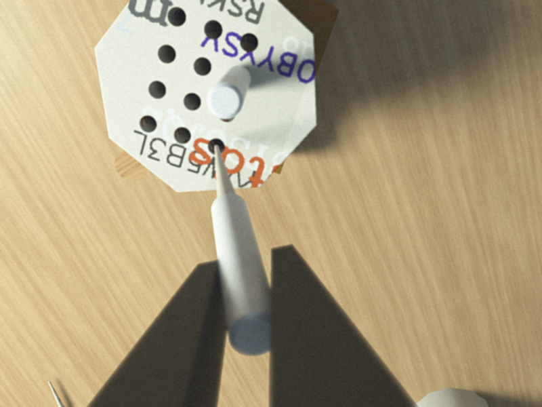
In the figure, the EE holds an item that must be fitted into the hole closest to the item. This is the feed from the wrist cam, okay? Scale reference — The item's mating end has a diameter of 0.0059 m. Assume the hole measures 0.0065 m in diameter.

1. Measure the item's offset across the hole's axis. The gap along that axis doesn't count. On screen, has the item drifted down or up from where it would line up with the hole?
Up
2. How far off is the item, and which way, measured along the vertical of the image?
1.5 mm toward the top
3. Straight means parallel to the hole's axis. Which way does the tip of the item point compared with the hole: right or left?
Left
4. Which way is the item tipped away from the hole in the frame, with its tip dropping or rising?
rising
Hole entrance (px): [216, 146]
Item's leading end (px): [216, 146]
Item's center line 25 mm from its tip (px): [221, 170]
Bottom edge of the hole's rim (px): [216, 155]
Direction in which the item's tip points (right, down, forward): [-0.16, -0.40, 0.90]
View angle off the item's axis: 18°
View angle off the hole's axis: 14°
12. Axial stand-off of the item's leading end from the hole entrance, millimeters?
Unclear when looking along the axis: about 2 to 23 mm. A look from the side would help.
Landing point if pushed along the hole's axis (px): [218, 142]
